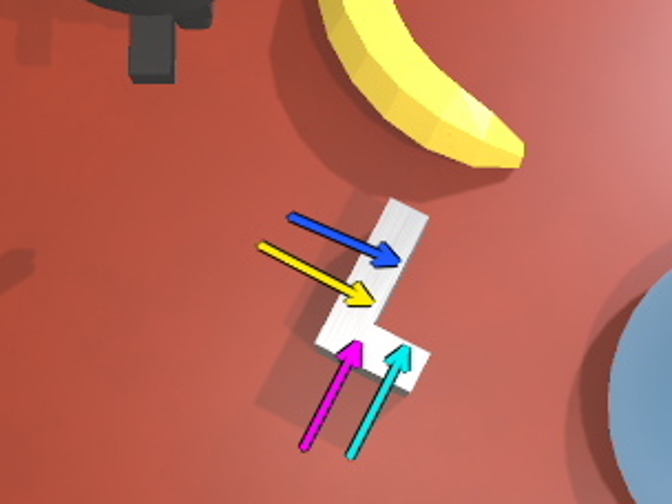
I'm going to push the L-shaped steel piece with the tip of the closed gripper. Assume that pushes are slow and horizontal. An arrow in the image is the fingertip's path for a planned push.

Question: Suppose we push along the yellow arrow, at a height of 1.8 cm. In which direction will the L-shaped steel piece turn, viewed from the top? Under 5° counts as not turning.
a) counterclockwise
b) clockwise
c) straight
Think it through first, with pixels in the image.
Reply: The push goes from [261, 245] to [368, 301].
In the image, it goes mostly right.
The center of mass is at [375, 307].
The push's line passes through the center of mass.
Pushing right, through the center of mass, slides it with almost no turn.
Answer: c
